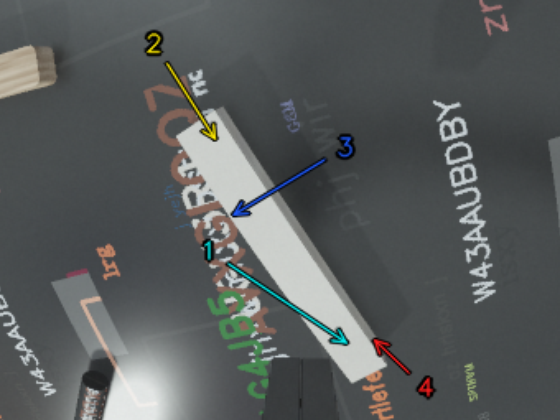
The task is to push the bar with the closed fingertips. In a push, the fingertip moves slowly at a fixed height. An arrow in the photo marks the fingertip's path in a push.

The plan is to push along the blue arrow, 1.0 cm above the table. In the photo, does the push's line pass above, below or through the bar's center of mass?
Above it

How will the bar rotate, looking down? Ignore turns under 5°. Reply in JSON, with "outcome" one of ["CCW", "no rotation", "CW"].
{"outcome": "CCW"}
